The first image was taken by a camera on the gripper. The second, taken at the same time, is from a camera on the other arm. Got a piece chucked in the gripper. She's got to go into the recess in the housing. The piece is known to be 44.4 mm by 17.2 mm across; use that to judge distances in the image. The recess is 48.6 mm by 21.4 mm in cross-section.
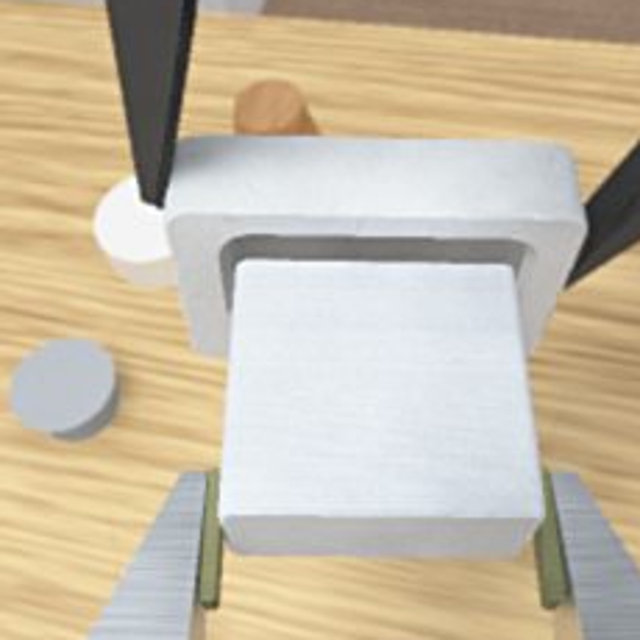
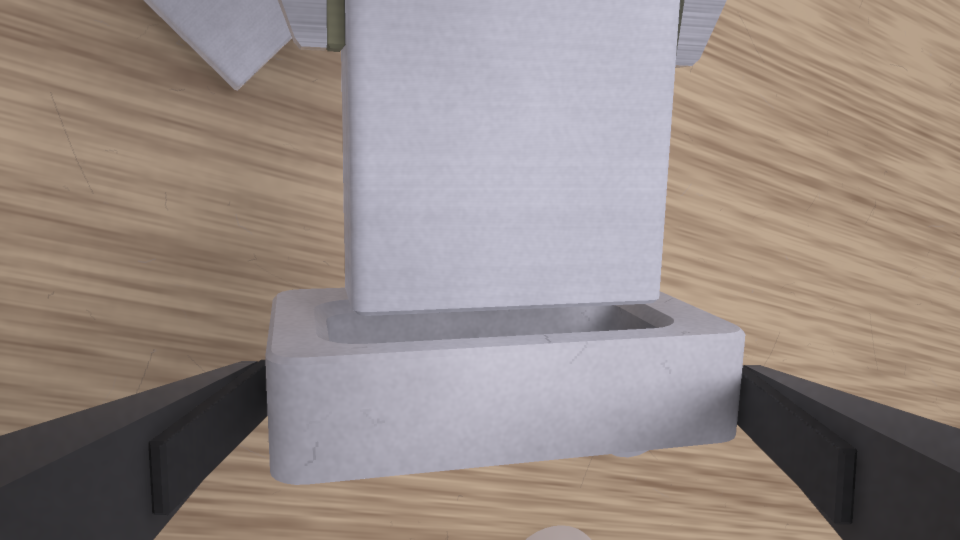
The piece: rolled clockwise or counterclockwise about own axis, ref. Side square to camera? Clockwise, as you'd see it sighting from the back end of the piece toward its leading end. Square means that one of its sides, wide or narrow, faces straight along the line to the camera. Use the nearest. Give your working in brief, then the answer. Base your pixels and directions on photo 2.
Across its leading end, its midline runs from (353, 302) to (633, 291)
Square to the camera, that would run from (355, 292) to (646, 300)
So it's rolled about 16° counterclockwise
Answer: Counterclockwise

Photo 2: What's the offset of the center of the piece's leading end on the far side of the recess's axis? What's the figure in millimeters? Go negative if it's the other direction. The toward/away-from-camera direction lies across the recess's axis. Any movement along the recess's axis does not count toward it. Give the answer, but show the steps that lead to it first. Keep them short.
Photo 2: leading end at (500, 296), recess at (491, 312)
Photo 1: leading end at (372, 294), recess at (375, 288)
Let g be the gap along the axis, d the offset away from photo 2's camera, and s the offset to the right in photo 2
s ≈ 1.2 mm
In photo 2 it looks 2.5 mm out along the axis: 0.97 g + 0.25 d = 2.5
In photo 1 it looks 1.0 mm out along the axis: 0.77 g + 0.59 d - 0.23 s = 1.0
Solving: g = 3.0 mm, d = -1.8 mm
Answer: -1.8

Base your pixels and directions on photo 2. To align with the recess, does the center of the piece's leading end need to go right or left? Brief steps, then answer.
Leading end at (500, 296), recess at (491, 312)
Gap along the axis ≈ 3.0 mm
Pushed straight in, it lands at (499, 315)
Its miss has a component of 7.9 px right
Scale that way ≈ 6.66 px/mm
Offset = 7.9 / 6.66 = 1.2 mm
Answer: Left

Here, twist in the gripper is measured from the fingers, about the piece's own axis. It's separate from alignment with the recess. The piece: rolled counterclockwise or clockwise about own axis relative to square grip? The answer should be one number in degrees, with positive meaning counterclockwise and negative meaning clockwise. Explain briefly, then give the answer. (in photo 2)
Across its leading end, its midline runs from (353, 302) to (633, 291)
Square in the fingers, that would run from (353, 303) to (631, 290)
So it's rolled about 1° clockwise
Answer: -1
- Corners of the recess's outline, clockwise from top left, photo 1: (226, 241), (532, 247), (503, 328), (238, 324)
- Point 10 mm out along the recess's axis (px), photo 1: (376, 336)
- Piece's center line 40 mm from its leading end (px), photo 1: (378, 514)
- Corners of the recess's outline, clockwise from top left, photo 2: (324, 302), (610, 291), (672, 323), (331, 341)
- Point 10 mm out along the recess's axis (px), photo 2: (493, 247)
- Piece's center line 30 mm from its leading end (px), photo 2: (505, 87)
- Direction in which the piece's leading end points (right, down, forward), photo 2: [-0.02, 0.98, 0.19]
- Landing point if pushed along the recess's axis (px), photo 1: (372, 280)

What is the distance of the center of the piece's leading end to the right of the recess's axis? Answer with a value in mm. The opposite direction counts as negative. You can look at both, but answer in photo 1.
-0.5
